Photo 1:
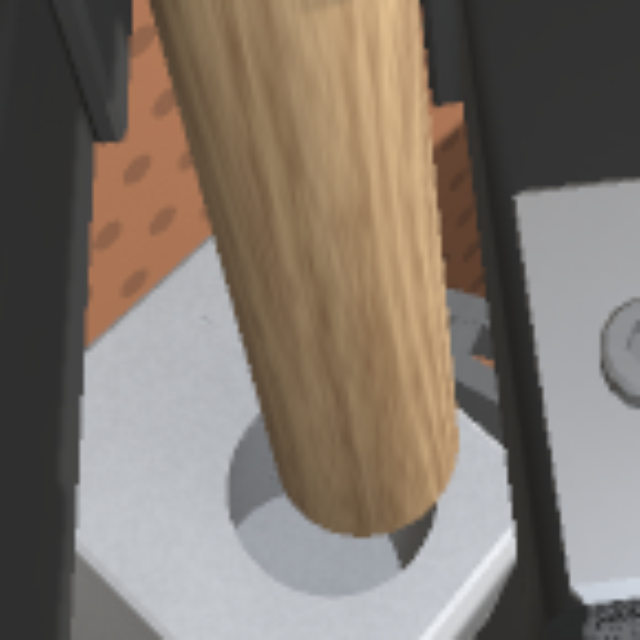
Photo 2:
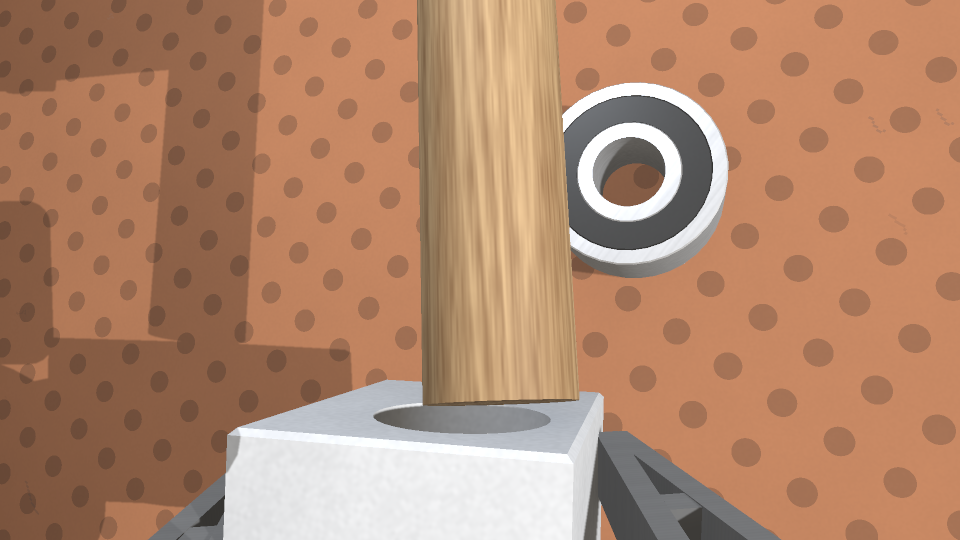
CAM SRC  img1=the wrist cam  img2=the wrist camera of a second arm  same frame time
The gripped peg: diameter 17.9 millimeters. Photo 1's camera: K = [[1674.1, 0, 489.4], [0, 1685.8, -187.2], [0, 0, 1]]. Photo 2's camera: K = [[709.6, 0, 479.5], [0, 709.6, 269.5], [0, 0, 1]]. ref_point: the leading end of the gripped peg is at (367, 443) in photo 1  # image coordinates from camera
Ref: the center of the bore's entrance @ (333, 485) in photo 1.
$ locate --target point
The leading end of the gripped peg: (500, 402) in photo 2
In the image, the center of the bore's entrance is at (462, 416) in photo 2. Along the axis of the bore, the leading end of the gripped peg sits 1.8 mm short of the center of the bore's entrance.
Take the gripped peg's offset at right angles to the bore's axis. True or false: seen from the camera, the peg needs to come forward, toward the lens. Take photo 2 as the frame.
False
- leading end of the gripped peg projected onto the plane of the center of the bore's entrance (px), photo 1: (365, 451)
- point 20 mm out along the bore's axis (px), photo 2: (467, 244)
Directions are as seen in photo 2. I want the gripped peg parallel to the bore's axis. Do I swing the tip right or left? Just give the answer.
left
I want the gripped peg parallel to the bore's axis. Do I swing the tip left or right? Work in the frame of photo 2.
left
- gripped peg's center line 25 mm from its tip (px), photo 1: (344, 316)
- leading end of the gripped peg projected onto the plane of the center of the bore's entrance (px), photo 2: (500, 418)
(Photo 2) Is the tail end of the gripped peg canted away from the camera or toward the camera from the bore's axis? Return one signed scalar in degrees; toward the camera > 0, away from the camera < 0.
-11
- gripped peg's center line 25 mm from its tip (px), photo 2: (493, 194)
